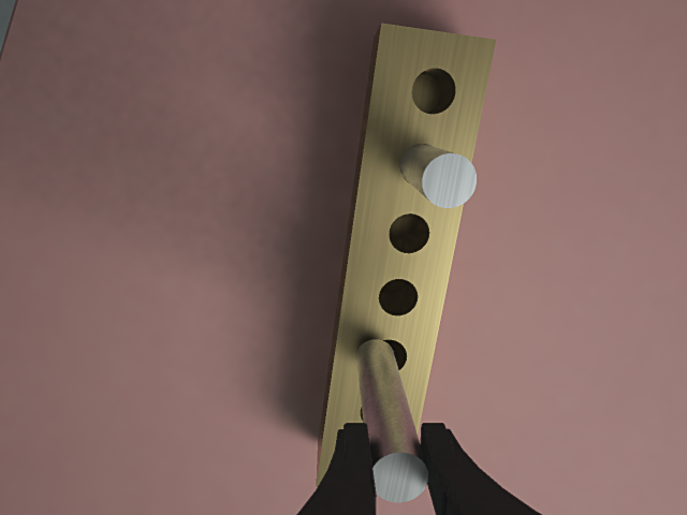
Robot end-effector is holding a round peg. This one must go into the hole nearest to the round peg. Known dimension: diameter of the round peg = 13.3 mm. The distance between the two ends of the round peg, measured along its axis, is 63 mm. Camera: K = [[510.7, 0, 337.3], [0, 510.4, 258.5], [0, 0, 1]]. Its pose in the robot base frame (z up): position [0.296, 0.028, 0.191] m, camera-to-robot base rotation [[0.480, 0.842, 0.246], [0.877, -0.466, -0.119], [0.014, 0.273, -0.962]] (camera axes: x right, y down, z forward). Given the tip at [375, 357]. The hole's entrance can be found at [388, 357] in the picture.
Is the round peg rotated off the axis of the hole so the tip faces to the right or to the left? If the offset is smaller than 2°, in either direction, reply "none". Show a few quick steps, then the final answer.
Tip at [375, 357]
50 mm back along its center line: [392, 443]
If it were straight, that would be at [391, 447]
The difference has a component of 1.7 px to the right
At about 3.96 px/mm, that's 1.7 / 3.96 = 0.4 mm
Its rear end leans asin(0.4 / 50) = 0° that way
Answer: none

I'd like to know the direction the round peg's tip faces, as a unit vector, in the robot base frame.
[0.02, -0.01, -1.00]

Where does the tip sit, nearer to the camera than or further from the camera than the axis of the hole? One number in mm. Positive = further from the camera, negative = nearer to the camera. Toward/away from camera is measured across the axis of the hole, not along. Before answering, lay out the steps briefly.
Tip at [375, 357], hole at [388, 357]
Gap along the axis ≈ 3.2 mm
Pushed straight in, it lands at [374, 352]
Its miss has a component of 6.8 px nearer to the camera
Scale that way ≈ 2.57 px/mm
Offset = 6.8 / 2.57 = 2.6 mm
Answer: -2.6

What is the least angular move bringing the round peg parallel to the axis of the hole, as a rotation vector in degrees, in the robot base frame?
[1, 1, 0]

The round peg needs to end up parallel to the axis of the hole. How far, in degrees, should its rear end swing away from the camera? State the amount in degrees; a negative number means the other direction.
1

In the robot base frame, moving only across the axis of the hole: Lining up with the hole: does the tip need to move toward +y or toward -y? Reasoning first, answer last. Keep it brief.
Move to the right ≈ 4.5 mm, along [0.28, 0.96, 0.00]
Move further from the camera ≈ 2.6 mm, along [0.96, -0.28, 0.00]
y: 4.5 × 0.96 + 2.6 × -0.28 = 3.6 mm
Answer: +y

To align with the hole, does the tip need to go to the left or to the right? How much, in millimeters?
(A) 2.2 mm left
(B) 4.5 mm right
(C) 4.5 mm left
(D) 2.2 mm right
B
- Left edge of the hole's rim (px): [369, 360]
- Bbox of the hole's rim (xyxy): [369, 339, 407, 374]
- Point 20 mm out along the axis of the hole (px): [394, 386]
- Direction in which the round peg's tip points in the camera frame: [-0.02, -0.25, 0.97]
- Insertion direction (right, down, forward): [-0.01, -0.27, 0.96]
